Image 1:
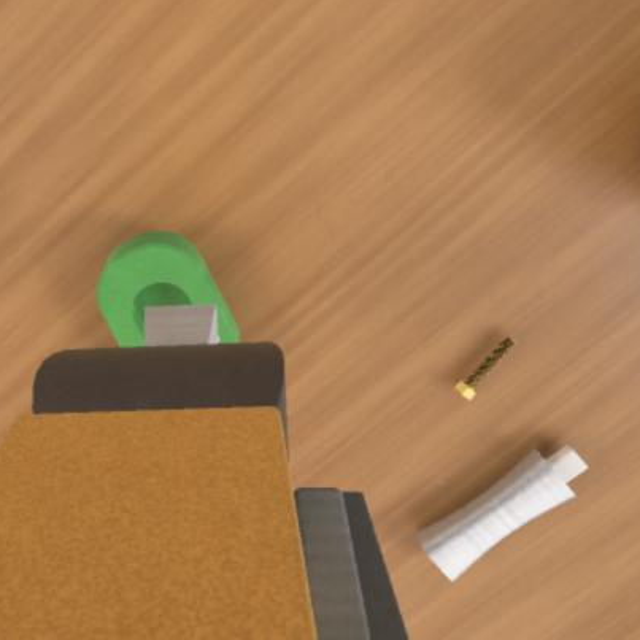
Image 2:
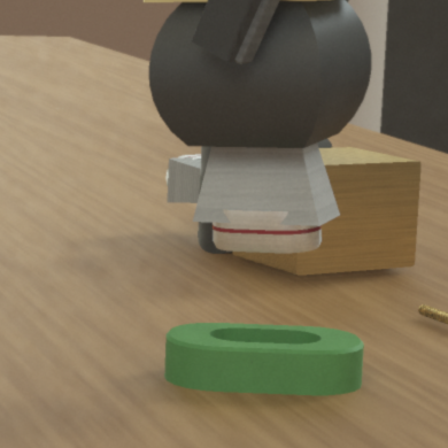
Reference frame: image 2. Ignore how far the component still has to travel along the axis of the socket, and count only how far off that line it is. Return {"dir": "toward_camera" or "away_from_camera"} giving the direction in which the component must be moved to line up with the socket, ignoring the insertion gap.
{"dir": "toward_camera"}
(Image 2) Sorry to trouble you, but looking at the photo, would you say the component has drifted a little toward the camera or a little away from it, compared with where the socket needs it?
away
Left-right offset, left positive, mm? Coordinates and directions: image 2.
0.6 mm
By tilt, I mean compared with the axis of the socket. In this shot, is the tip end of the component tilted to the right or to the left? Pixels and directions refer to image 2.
It's tilted to the right.
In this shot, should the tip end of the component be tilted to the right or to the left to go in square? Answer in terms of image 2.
It should be tilted to the left.
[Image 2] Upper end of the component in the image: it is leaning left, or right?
left
